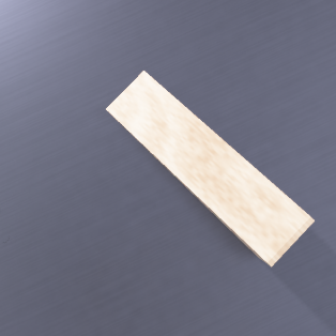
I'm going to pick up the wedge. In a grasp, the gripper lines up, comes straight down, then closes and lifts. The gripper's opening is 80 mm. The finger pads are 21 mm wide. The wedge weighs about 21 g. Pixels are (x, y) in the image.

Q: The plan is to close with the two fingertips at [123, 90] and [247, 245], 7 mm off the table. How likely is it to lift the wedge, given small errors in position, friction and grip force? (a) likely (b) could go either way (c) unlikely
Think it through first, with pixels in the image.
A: Way in: a finger hits the wedge at [287, 248].
Answer: c
